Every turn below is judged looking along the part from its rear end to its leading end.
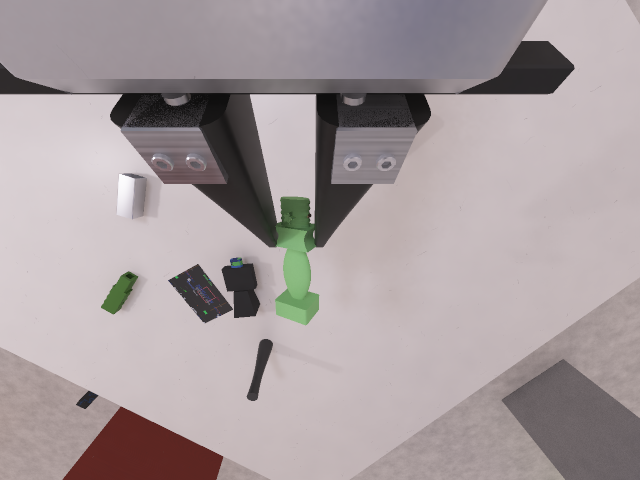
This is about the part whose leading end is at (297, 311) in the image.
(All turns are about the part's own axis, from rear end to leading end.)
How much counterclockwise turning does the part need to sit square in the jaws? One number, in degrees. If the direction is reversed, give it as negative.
27.2

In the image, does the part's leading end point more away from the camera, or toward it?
Away
